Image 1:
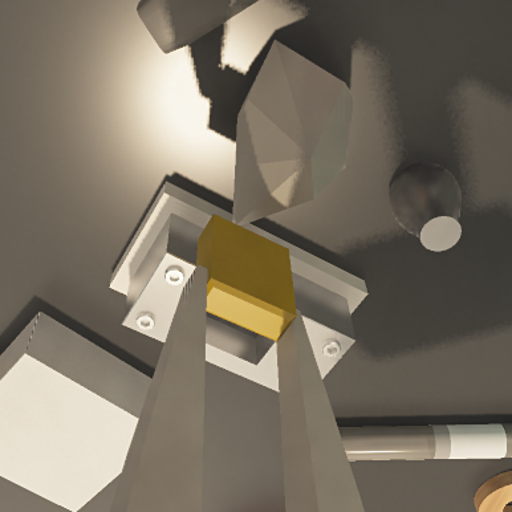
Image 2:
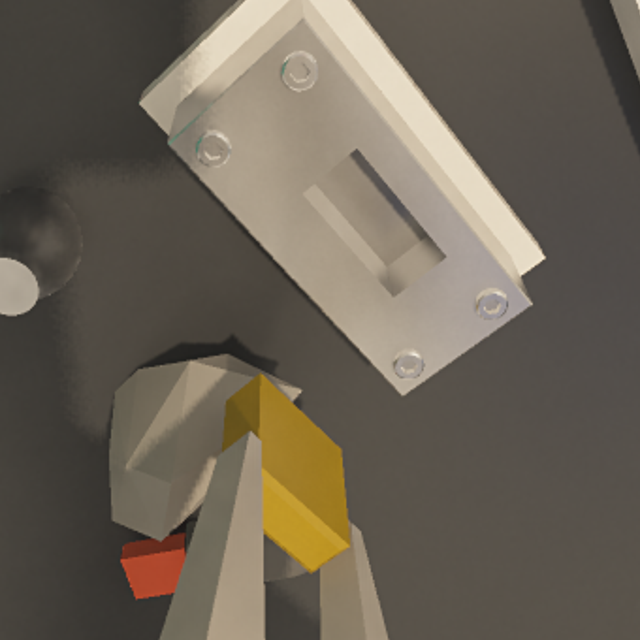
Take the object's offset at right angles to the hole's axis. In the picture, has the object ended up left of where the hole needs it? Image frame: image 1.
No
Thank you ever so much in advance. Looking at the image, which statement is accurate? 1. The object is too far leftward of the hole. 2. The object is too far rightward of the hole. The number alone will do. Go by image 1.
2
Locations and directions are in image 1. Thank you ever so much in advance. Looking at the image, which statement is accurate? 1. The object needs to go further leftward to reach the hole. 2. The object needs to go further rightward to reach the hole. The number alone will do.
1
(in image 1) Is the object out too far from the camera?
No
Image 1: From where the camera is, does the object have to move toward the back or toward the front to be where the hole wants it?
back
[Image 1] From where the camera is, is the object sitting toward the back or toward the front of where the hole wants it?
front
